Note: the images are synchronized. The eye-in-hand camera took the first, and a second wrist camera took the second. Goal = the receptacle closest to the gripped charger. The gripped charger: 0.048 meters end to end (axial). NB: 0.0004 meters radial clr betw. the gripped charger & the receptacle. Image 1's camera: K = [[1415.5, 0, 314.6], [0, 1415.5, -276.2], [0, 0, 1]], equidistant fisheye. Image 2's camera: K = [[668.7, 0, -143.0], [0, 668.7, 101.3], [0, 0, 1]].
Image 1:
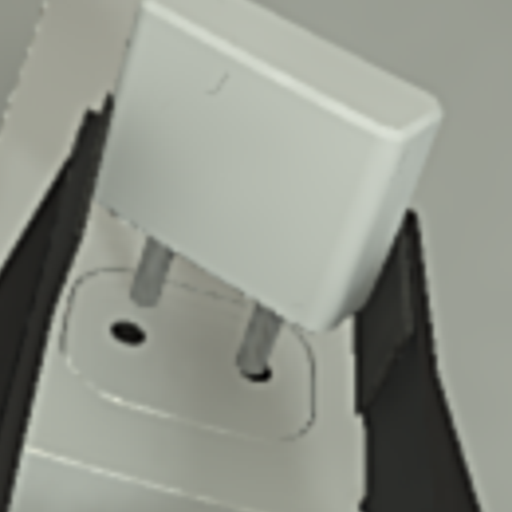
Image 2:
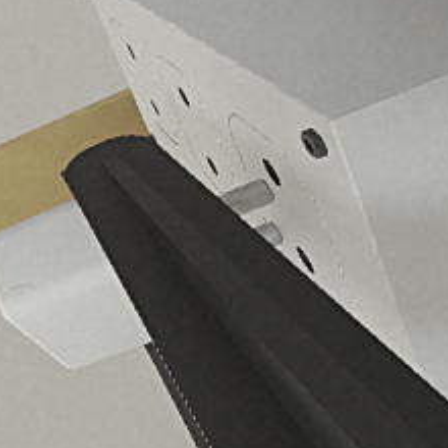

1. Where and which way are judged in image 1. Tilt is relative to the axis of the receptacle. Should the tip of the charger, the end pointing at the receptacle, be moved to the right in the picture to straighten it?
No

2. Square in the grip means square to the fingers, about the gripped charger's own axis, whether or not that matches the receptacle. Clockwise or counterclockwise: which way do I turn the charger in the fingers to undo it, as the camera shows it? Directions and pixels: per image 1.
counterclockwise

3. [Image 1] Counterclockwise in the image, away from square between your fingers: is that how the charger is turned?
No

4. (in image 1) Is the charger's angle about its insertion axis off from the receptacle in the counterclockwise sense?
No.

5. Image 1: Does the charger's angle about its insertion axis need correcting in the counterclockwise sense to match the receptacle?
Yes.

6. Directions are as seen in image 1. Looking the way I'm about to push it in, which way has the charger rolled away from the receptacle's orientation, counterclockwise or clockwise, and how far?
Clockwise, 32°.

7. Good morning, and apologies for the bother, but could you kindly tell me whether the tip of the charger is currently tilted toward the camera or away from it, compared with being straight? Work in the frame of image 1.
Toward

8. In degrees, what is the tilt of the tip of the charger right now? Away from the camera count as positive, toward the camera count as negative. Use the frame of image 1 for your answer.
-2°

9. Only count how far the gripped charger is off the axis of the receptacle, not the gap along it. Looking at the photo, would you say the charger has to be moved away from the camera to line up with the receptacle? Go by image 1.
No
